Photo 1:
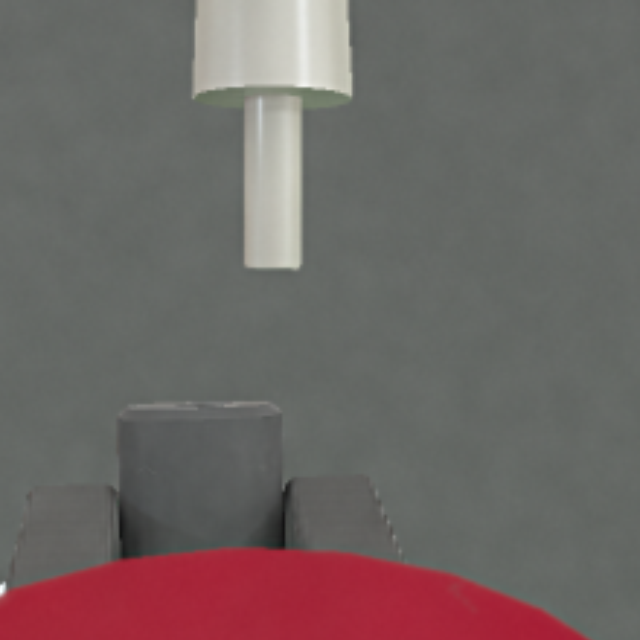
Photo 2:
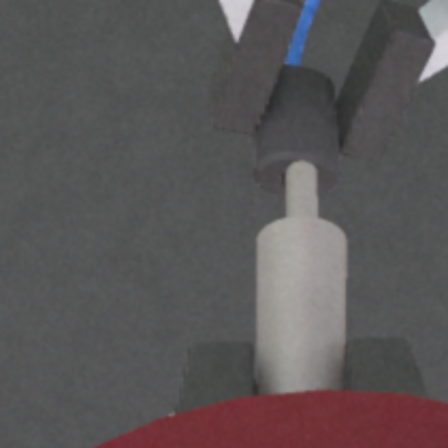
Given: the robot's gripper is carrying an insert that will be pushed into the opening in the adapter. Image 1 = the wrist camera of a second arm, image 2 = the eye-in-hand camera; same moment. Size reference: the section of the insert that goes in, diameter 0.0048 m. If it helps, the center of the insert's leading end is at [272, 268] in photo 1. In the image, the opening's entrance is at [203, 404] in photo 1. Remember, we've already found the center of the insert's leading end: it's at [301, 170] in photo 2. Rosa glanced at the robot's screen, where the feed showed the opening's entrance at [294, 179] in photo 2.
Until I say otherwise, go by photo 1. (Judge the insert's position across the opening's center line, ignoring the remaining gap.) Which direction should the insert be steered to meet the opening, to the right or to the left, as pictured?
It should be steered to the left.
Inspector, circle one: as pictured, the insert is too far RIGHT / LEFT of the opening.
Right
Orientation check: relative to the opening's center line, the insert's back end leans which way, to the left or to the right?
Right
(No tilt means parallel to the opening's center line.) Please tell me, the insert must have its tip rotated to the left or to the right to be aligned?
To the right.
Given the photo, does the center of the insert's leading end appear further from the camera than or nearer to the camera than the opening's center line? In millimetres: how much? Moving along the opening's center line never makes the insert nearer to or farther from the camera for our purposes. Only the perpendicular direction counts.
Nearer, 18 mm
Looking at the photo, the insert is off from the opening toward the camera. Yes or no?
Yes
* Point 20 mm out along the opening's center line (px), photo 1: [196, 200]
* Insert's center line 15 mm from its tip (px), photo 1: [272, 90]
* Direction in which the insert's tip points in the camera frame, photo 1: [0.00, 0.99, 0.11]
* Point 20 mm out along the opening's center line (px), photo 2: [297, 273]
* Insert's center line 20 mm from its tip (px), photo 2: [301, 275]
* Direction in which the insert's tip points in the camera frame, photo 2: [0.05, -0.86, 0.52]
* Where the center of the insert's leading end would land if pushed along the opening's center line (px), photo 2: [299, 112]
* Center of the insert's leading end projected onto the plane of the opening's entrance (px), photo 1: [277, 413]
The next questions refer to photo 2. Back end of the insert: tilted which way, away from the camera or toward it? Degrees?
Toward the camera, 3°
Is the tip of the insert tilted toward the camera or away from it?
away
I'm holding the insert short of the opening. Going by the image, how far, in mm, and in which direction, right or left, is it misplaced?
1 mm, right
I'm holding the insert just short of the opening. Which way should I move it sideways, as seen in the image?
Left.
